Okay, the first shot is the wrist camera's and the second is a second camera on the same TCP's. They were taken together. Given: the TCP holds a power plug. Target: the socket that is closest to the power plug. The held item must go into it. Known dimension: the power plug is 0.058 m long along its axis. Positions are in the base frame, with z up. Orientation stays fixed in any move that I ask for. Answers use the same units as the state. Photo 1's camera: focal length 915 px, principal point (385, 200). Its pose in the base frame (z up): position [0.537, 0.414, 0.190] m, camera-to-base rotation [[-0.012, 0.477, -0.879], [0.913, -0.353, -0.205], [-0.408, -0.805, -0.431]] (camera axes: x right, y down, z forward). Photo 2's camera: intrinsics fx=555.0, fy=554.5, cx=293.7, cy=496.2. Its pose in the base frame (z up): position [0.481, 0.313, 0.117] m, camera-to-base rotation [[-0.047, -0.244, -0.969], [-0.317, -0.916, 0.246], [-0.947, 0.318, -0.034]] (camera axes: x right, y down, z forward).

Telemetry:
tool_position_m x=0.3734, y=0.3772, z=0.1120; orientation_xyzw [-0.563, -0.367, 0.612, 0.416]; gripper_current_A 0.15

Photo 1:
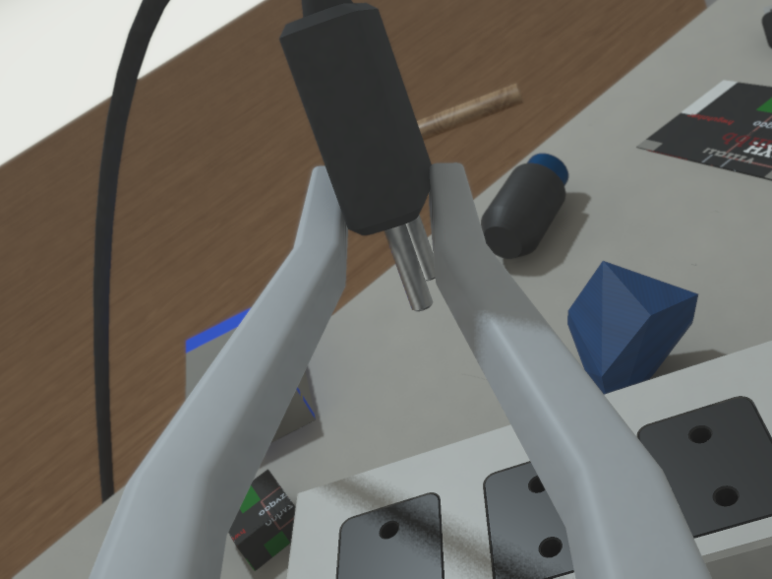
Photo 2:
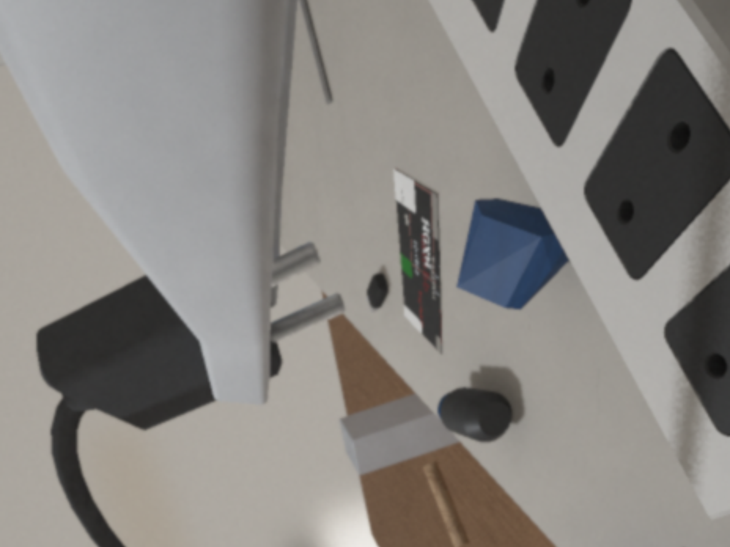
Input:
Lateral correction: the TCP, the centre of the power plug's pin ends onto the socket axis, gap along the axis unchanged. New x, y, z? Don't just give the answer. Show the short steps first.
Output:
Now at x=0.3734, y=0.3772, z=0.1120
Move by x=-0.0013, y=0.0006, z=0.0000
x: 0.3734 - 0.0013 = 0.3721
y: 0.3772 + 0.0006 = 0.3778
z: 0.1120 + 0.0000 = 0.1120
So: x=0.3721, y=0.3778, z=0.1120
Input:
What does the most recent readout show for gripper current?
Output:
0.15 A
